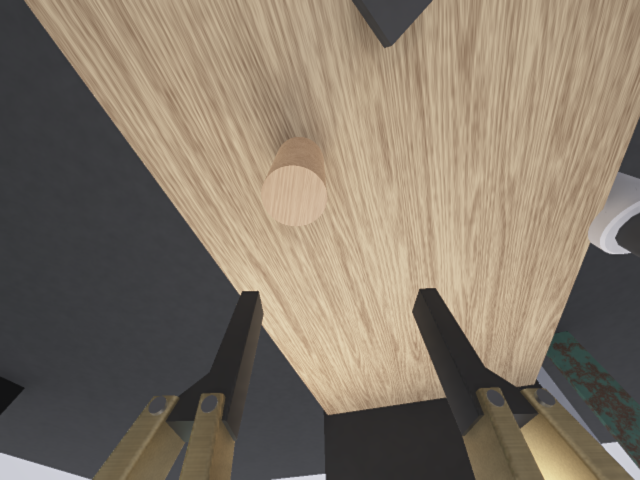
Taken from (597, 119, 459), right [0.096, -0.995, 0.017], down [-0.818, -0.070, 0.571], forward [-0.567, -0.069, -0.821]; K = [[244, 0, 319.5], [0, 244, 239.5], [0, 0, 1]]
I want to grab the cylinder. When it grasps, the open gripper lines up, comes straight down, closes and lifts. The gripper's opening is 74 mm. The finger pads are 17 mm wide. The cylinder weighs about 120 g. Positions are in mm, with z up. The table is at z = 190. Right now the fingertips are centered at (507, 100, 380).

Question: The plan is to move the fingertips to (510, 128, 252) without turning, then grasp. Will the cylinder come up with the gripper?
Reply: Yes

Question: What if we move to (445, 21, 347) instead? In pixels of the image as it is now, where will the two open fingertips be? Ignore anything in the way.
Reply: (378, 329) and (475, 328)

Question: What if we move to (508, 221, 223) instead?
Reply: (164, 169) and (241, 168)

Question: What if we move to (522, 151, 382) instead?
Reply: (138, 278) and (312, 275)

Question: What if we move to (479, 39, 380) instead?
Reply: (373, 343) and (503, 340)

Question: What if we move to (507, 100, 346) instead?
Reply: (271, 258) and (396, 256)

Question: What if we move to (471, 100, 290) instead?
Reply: (281, 250) and (367, 248)

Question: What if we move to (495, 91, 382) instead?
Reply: (281, 324) and (427, 321)

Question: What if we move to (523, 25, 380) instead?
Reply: (425, 288) and (583, 286)
